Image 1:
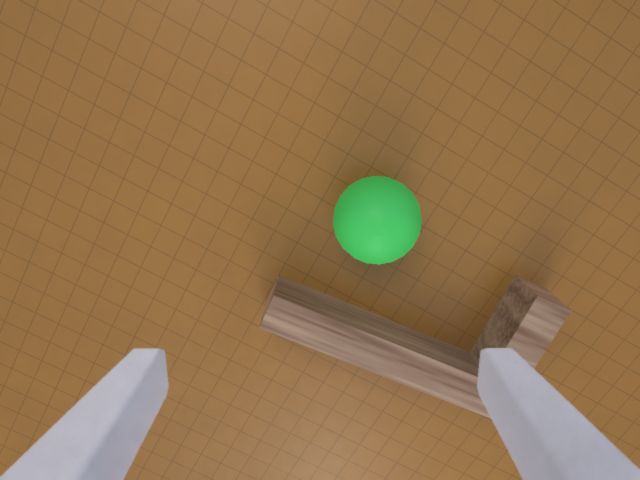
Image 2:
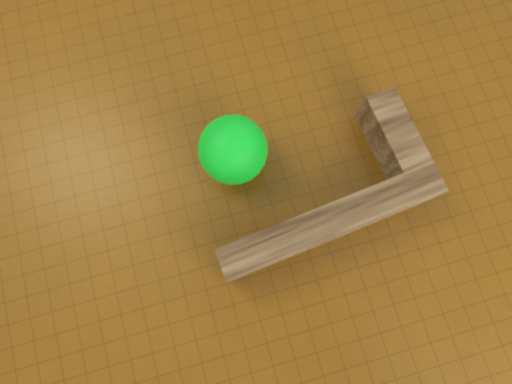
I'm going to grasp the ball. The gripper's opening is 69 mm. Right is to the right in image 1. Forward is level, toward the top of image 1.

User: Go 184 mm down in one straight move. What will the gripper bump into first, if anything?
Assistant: The ball
